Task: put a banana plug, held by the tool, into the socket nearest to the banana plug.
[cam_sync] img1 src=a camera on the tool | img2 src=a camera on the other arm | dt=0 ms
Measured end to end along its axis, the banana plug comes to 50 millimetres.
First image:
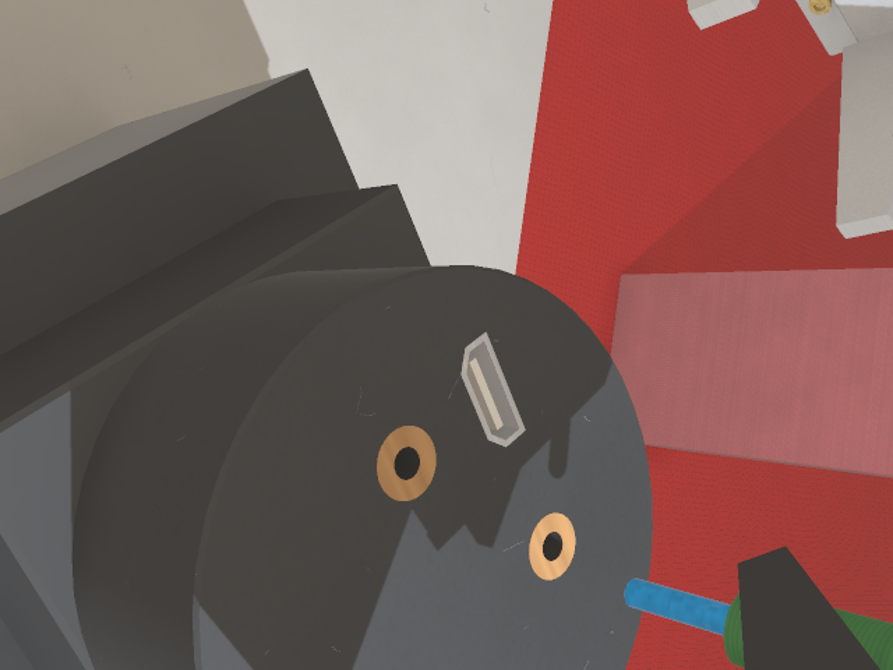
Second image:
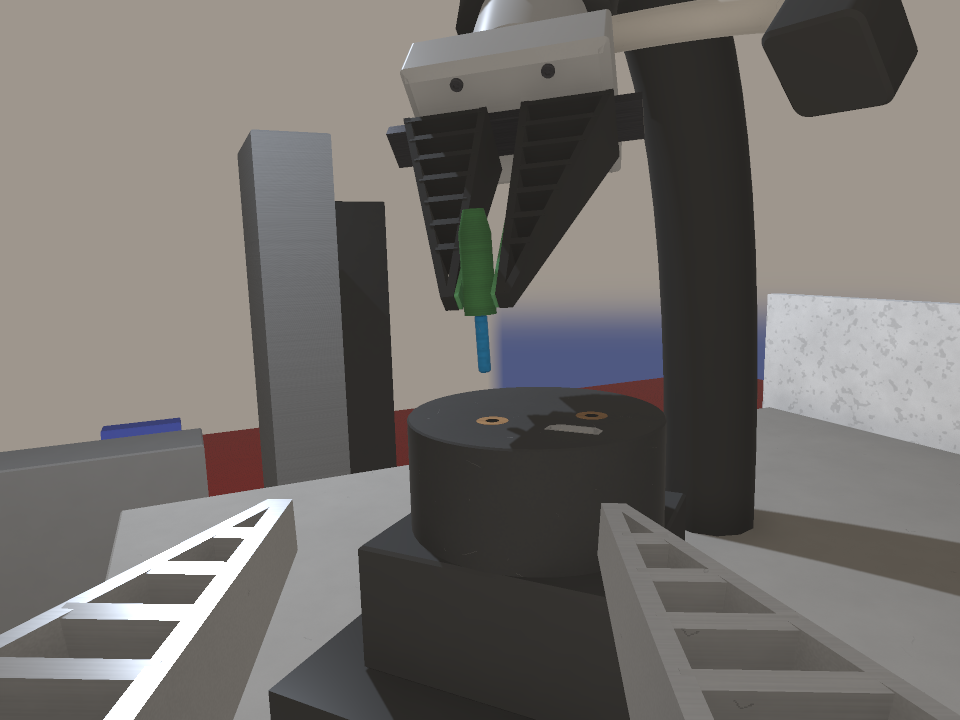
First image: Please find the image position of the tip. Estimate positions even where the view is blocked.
(629, 591)

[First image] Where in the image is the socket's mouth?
(552, 546)

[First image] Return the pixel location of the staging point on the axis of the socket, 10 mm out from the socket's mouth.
(604, 558)

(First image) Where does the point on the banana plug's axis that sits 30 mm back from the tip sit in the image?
(836, 652)

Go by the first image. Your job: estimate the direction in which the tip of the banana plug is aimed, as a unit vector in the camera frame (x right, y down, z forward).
[-0.68, -0.06, 0.73]

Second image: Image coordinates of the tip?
(484, 372)

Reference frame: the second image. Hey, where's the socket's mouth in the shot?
(492, 420)

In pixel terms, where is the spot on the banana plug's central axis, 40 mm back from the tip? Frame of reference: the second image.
(475, 241)

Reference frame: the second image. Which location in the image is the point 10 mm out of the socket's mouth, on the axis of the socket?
(491, 389)

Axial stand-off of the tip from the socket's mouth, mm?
14.8 mm

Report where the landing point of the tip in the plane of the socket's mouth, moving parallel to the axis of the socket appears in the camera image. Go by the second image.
(486, 418)

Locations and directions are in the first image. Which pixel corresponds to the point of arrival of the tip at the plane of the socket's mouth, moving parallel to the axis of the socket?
(551, 570)

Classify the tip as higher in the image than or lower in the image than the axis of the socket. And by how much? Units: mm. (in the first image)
Lower, 3.5 mm

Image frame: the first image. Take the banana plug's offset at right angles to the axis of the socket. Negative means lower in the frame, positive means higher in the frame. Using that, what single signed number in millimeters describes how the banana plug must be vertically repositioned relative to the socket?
+3.5 mm

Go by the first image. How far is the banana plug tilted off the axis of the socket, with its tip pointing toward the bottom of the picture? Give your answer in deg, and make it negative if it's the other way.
-1.4

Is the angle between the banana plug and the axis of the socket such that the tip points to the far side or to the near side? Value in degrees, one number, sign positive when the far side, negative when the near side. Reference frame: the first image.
-2.5

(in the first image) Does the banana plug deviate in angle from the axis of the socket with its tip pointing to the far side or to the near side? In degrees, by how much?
Near side, 2.5°

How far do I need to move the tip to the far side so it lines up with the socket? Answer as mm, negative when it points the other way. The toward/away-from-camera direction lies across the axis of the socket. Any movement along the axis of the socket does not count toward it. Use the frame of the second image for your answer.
-3.0
